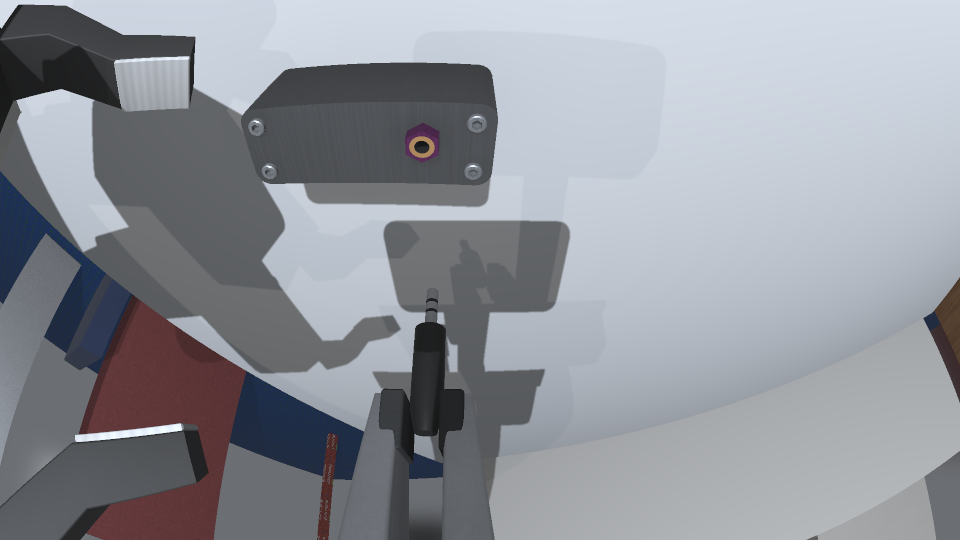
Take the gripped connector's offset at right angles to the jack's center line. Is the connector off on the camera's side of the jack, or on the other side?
the other side
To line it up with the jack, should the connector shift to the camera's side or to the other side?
the camera's side
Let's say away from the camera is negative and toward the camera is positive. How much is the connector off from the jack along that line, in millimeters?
-38.2 mm
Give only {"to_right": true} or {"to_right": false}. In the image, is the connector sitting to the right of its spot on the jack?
{"to_right": true}
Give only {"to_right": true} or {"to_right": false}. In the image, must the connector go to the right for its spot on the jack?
{"to_right": false}
